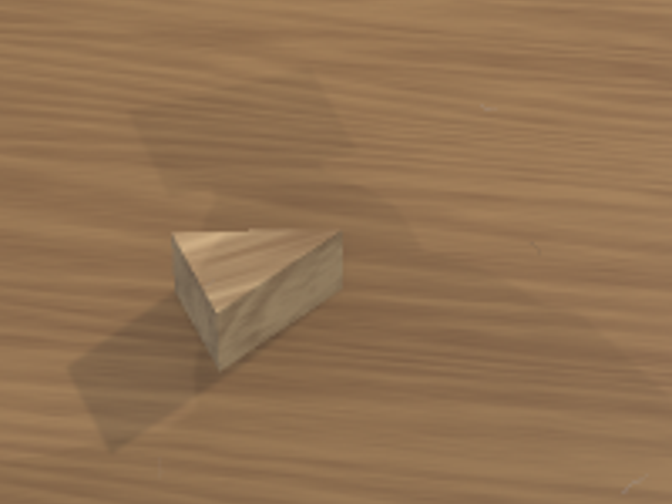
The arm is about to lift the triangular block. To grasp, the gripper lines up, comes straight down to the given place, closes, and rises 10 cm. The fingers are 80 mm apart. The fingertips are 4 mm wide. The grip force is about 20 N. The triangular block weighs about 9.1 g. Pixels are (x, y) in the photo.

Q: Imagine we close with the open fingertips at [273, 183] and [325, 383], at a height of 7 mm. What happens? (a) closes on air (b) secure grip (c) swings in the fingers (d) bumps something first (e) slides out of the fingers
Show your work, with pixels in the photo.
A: Way in: clear.
The fingers overlap it by 14 mm from their tips.
Width at the pads: 12 mm
Once gripped, the pads press on it about 20° from head-on.
Weight: about 9.1 g
Center of mass: [244, 287], 15 mm horizontally from the middle of where it's gripped
The pads can hold that.
Answer: b
